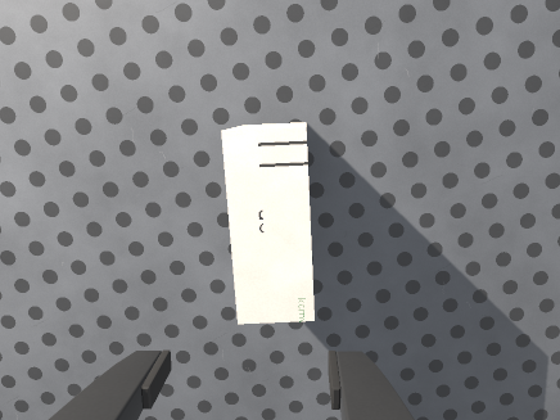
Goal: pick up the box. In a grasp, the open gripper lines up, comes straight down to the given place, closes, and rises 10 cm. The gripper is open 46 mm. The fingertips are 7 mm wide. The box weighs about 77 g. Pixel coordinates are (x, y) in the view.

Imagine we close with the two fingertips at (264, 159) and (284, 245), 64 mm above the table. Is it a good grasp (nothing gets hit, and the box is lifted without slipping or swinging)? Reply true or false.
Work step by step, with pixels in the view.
Way in: a finger hits the box at (288, 255).
Answer: false
